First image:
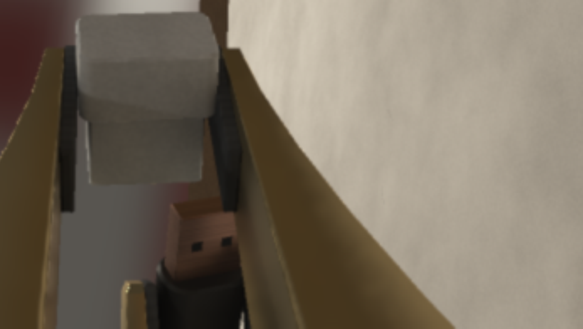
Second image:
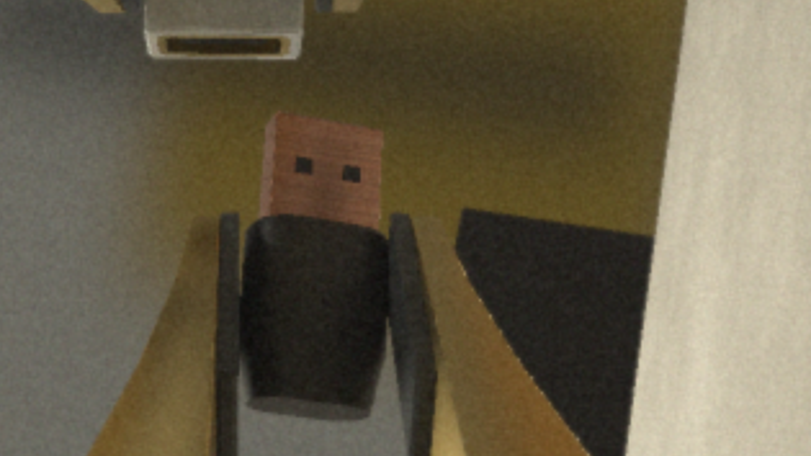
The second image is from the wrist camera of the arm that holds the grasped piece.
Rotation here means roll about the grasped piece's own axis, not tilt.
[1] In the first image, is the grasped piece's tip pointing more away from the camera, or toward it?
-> Toward

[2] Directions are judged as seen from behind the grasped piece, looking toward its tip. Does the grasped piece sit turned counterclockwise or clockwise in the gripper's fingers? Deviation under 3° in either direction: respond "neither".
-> Clockwise

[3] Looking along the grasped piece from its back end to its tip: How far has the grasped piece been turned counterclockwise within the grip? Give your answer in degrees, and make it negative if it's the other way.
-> -16

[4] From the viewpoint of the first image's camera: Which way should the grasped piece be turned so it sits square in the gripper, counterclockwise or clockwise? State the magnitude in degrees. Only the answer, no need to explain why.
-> Clockwise, 16°

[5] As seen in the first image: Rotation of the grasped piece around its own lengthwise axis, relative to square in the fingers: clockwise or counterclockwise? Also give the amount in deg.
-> Counterclockwise, 16°
